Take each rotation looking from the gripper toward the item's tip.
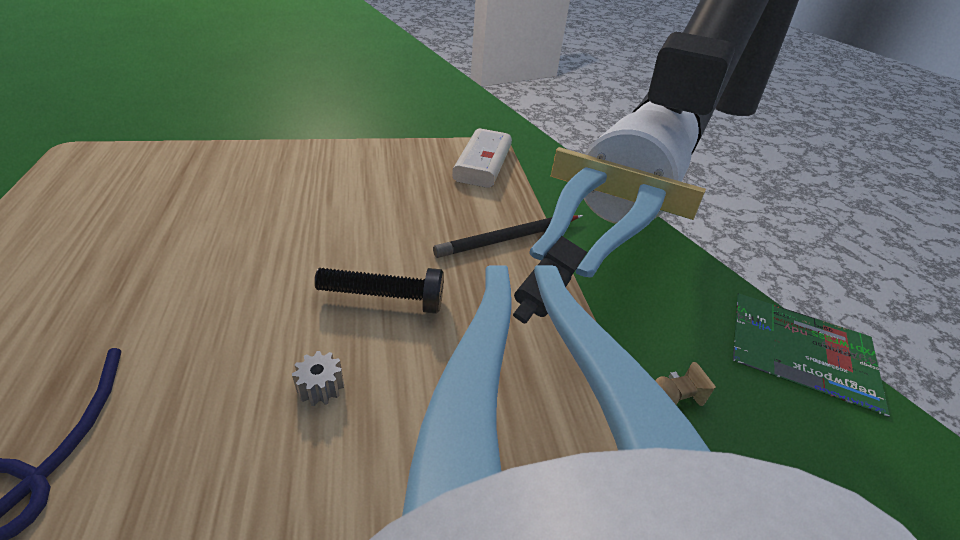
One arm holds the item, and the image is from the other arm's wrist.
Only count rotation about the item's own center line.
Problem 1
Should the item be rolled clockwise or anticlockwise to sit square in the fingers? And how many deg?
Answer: clockwise, 15.6 degrees

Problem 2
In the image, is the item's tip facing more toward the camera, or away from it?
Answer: toward

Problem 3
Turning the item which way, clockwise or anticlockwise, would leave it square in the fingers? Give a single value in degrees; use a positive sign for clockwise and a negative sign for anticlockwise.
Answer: +15.6
